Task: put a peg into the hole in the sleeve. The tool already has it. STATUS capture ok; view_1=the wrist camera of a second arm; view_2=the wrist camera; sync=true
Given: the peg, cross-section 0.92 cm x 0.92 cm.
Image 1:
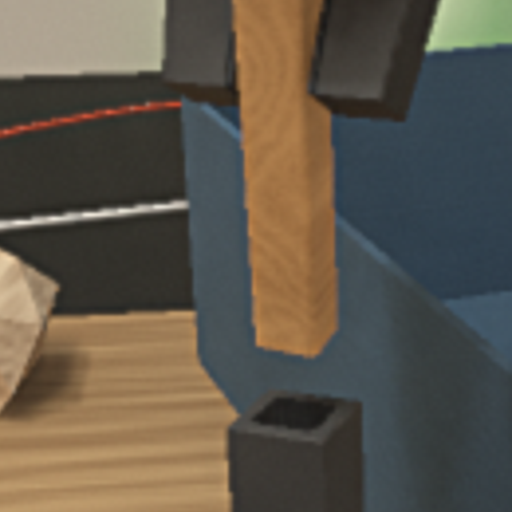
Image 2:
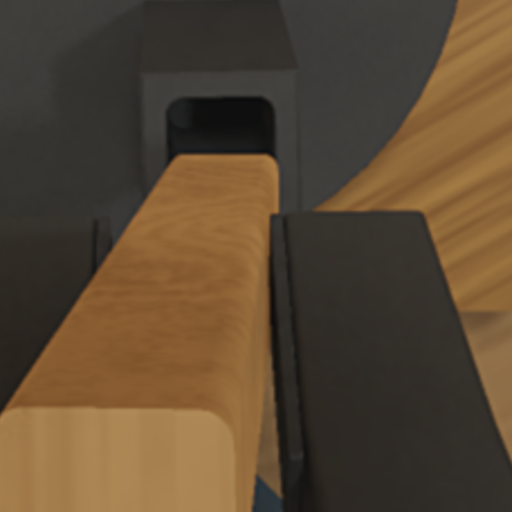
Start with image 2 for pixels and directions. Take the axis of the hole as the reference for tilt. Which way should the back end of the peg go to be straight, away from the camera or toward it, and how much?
Away from the camera, 11 degrees.

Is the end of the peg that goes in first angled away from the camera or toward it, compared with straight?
away

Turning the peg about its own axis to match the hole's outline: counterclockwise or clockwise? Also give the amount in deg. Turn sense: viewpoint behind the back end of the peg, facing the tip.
0°

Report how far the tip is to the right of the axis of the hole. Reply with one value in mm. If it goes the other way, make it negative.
0

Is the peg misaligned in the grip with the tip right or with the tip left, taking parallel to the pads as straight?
Right

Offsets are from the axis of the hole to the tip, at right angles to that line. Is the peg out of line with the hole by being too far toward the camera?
No

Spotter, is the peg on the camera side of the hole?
No
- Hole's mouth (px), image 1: (294, 412)
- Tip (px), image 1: (297, 334)
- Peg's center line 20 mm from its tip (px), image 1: (290, 205)
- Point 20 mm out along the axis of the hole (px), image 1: (289, 277)
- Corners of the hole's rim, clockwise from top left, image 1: (247, 421), (276, 395), (340, 404), (313, 431)
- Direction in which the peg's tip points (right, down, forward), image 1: [-0.01, 0.78, 0.63]
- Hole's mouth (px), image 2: (221, 150)
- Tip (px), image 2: (224, 209)
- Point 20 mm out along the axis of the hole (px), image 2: (228, 225)
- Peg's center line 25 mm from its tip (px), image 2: (206, 261)
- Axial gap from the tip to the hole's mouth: 11 mm
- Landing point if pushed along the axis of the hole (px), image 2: (220, 168)
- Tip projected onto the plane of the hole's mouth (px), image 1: (300, 408)
